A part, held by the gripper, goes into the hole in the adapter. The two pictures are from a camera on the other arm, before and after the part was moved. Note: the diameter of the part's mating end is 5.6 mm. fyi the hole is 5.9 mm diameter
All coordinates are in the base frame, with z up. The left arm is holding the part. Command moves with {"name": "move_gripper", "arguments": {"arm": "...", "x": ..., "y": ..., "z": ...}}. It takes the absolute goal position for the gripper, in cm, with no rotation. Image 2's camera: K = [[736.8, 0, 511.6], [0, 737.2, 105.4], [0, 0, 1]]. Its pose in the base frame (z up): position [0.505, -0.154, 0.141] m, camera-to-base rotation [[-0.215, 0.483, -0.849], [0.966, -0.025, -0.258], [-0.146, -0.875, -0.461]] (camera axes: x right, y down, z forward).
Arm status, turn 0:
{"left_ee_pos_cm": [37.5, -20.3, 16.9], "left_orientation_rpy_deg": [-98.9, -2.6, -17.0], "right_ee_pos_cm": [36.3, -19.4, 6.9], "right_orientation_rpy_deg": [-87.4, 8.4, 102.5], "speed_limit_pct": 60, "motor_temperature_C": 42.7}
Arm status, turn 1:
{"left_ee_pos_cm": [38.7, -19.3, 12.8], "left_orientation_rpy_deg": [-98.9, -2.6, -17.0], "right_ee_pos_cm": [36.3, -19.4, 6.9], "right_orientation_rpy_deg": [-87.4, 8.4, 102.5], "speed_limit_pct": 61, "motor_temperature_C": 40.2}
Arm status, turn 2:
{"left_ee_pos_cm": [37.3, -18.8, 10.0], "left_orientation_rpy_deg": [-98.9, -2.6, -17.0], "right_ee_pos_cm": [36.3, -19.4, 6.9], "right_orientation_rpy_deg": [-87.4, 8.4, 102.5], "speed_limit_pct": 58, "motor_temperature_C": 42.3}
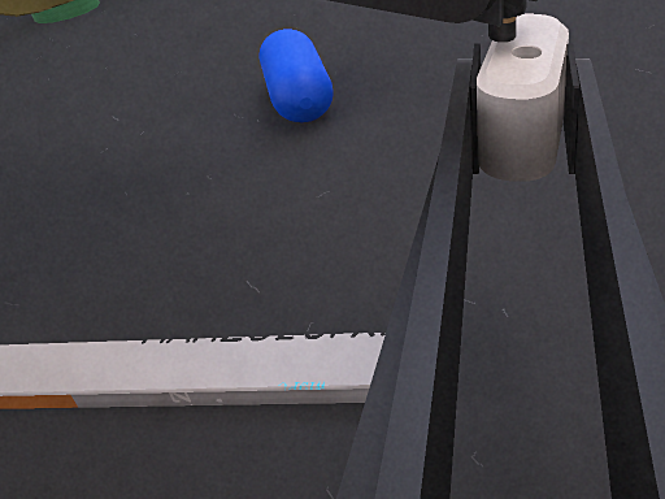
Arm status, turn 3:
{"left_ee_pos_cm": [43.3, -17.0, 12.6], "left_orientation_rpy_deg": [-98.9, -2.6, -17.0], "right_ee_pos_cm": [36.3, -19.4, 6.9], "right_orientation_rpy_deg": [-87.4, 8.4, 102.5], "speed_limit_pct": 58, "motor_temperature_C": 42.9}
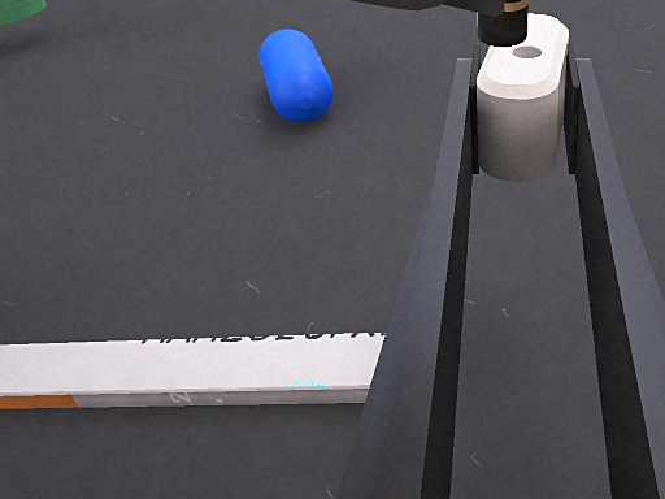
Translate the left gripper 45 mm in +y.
{"name": "move_gripper", "arguments": {"arm": "left", "x": 43.3, "y": -12.5, "z": 12.6}}
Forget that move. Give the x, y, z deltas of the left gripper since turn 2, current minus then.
[6.0, 1.8, 2.6]
